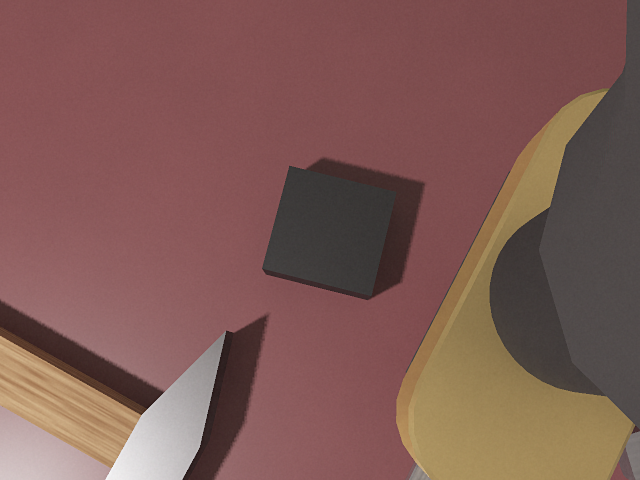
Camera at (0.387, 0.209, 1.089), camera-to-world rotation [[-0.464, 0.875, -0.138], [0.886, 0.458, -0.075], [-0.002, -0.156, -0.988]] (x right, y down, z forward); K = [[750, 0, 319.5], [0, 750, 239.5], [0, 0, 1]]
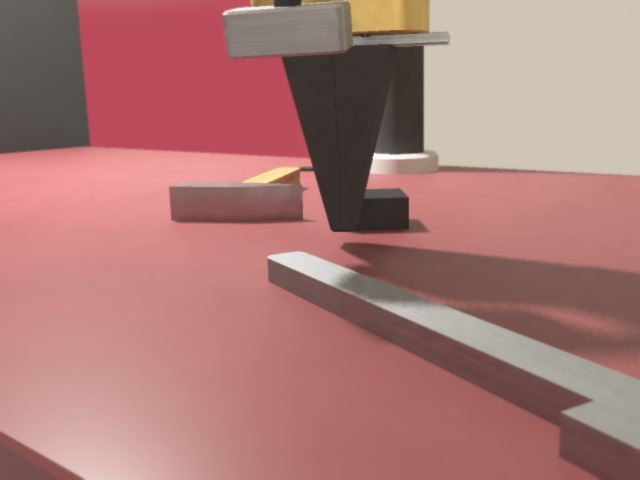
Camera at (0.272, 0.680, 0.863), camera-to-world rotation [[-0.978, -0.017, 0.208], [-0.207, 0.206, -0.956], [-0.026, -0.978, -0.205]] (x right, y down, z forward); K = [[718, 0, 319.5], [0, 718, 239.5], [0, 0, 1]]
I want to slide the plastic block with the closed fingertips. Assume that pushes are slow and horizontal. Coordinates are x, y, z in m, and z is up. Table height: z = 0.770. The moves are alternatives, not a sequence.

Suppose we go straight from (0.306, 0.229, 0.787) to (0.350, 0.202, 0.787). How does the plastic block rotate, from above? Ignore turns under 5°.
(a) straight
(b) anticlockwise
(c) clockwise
c

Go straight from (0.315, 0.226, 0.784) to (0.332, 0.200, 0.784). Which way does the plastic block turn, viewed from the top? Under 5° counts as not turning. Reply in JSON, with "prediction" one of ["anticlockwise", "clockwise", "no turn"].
{"prediction": "no turn"}

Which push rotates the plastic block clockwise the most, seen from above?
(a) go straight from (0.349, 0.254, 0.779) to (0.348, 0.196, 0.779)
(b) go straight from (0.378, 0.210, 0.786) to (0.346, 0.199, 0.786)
(a)
